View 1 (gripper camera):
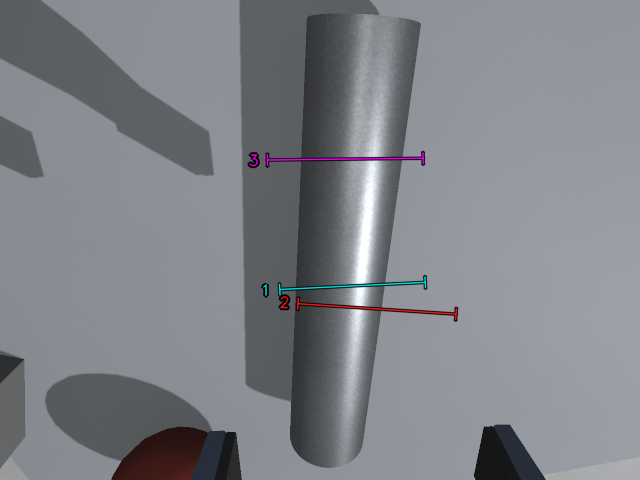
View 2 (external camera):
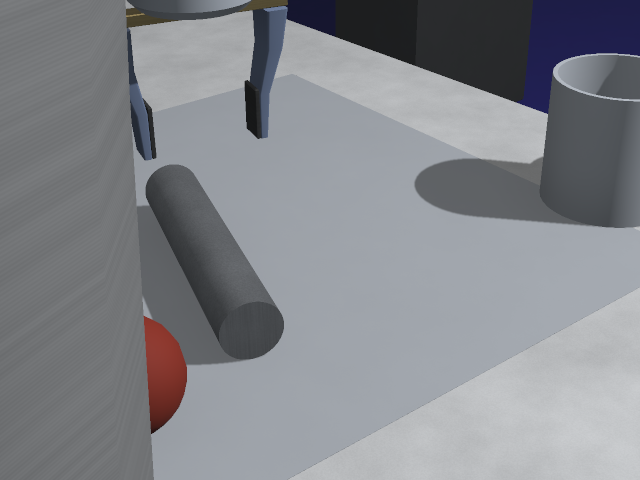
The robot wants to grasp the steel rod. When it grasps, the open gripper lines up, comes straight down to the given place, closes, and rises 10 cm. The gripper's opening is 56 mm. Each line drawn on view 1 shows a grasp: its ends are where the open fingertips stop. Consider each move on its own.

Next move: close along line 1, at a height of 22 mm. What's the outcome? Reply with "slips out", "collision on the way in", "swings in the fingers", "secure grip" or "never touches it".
slips out

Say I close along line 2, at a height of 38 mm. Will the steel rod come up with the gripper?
No.
